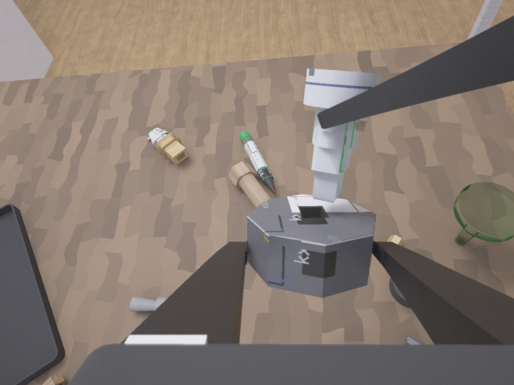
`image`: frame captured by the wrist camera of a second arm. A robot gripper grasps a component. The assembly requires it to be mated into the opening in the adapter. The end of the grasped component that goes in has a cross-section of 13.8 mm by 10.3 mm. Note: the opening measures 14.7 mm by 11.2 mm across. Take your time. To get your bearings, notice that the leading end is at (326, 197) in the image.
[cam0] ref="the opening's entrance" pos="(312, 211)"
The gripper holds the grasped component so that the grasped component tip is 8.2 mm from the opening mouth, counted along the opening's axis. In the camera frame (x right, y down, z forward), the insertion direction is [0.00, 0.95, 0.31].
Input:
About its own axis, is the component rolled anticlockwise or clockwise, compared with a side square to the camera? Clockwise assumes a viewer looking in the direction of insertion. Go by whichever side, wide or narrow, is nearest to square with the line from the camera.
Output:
Clockwise

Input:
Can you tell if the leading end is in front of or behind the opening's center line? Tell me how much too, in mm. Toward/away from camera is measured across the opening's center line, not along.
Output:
1.6 mm in front

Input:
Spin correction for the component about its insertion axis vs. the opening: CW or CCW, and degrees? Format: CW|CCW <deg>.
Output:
CCW 25

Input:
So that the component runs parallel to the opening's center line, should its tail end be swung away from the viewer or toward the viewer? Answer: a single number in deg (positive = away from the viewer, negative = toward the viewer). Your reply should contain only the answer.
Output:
0

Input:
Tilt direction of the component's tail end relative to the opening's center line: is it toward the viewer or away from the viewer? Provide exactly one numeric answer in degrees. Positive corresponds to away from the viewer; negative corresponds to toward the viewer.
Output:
0

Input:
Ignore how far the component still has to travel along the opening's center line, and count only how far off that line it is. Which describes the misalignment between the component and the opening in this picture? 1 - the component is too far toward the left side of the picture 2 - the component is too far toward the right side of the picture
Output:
2

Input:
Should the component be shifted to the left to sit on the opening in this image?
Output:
Yes

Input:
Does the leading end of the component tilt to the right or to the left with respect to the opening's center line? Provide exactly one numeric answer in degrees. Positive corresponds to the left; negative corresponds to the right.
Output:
4

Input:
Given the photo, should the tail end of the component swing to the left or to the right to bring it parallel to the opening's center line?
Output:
Left
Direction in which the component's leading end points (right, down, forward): [-0.07, 0.94, 0.32]
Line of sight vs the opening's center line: 69 deg
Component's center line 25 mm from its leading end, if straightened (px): (330, 143)
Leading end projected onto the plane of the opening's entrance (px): (325, 213)
